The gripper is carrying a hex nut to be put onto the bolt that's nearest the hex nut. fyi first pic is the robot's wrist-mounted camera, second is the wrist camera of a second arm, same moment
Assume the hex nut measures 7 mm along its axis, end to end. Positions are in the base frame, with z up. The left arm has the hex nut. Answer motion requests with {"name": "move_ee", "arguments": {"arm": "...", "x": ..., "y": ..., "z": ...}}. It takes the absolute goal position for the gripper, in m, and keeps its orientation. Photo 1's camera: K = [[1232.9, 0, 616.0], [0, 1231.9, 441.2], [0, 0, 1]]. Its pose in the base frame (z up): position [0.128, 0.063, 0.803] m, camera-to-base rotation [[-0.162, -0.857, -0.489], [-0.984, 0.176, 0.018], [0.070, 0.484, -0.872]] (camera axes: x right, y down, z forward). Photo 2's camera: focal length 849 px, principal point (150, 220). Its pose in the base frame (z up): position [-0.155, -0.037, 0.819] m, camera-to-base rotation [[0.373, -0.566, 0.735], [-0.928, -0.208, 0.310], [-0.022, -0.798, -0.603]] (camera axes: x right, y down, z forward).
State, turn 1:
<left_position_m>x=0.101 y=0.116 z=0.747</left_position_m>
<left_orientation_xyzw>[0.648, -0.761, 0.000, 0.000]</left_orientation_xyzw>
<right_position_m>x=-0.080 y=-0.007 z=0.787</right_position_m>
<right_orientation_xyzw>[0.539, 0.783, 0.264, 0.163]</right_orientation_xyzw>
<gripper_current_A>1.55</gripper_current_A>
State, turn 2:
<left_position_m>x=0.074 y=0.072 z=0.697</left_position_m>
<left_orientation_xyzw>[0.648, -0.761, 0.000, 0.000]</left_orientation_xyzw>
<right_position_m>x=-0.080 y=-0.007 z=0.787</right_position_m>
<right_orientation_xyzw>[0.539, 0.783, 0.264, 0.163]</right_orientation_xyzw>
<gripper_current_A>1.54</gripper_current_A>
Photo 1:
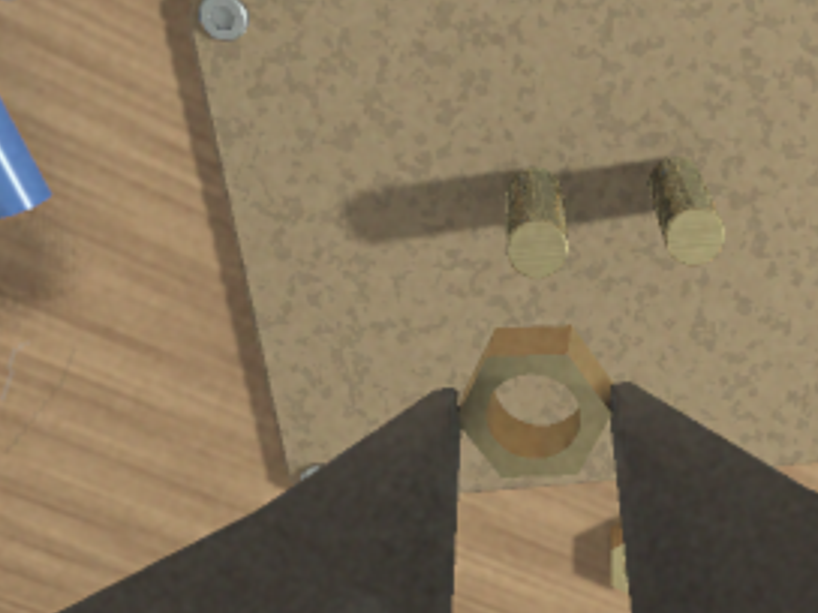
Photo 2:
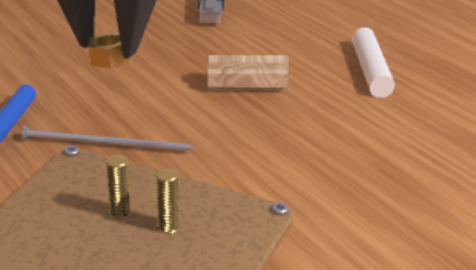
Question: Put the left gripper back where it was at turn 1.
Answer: {"name": "move_ee", "arguments": {"arm": "left", "x": 0.101, "y": 0.116, "z": 0.747}}
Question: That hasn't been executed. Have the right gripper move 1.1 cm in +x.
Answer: {"name": "move_ee", "arguments": {"arm": "right", "x": -0.069, "y": -0.007, "z": 0.787}}
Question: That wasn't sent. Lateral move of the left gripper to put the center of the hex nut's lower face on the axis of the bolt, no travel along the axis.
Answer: {"name": "move_ee", "arguments": {"arm": "left", "x": 0.074, "y": 0.072, "z": 0.697}}
